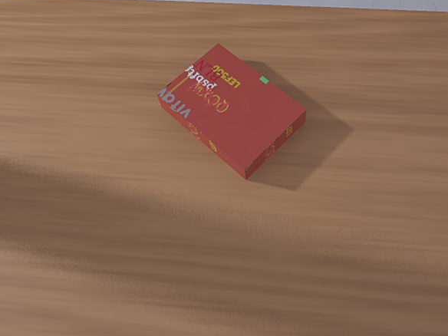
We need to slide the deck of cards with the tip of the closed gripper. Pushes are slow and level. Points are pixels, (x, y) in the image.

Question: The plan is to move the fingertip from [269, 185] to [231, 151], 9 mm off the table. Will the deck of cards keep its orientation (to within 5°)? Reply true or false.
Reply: false
